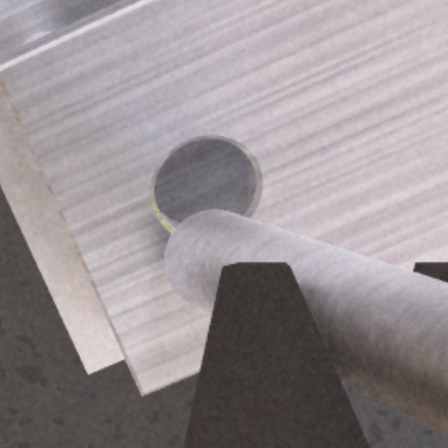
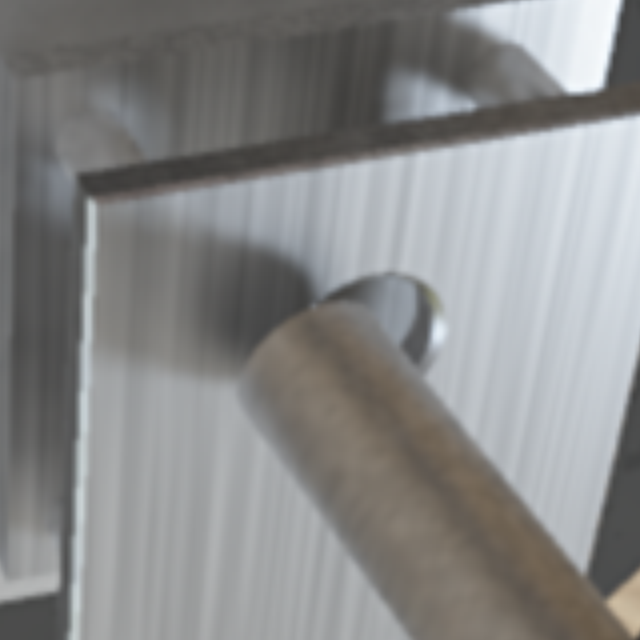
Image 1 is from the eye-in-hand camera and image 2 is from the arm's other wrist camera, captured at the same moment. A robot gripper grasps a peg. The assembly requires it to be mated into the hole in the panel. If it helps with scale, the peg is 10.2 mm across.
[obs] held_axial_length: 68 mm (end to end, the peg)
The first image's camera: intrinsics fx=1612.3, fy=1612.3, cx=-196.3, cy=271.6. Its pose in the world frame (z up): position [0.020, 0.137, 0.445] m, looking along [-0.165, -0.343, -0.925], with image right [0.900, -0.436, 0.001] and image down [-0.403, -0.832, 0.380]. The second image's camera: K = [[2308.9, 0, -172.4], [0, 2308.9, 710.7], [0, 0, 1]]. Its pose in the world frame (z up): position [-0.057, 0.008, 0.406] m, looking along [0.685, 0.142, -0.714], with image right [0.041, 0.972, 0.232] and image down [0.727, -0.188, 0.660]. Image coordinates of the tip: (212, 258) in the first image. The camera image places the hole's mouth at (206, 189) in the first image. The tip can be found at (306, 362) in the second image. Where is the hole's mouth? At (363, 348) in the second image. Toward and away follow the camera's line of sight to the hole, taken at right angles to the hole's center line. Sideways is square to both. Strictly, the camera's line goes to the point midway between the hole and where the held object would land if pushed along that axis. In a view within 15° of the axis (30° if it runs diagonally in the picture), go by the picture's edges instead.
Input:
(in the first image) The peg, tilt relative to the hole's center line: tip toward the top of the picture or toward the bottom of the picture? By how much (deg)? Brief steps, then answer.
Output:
Tip at (212, 258)
30 mm back along its center line: (333, 309)
If it were straight, that would be at (294, 388)
The difference has a component of 75.3 px toward the top of the picture
At about 10.73 px/mm, that's 75.3 / 10.73 = 7.0 mm
Its rear end leans asin(7.0 / 30) = 13° that way, so its tip points toward the bottom of the picture
So: 13° down
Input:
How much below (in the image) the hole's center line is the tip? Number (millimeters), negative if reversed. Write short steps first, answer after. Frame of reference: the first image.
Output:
Tip at (212, 258), hole at (206, 189)
Gap along the axis ≈ 3.6 mm
Pushed straight in, it lands at (204, 245)
Its miss has a component of 56.9 px toward the bottom of the picture
Scale that way ≈ 9.03 px/mm
Offset = 56.9 / 9.03 = 6.3 mm
So: 6.3
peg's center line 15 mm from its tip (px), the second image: (430, 523)
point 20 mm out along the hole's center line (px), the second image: (494, 527)
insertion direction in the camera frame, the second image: [-0.23, -0.66, 0.71]
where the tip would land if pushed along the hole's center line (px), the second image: (285, 332)
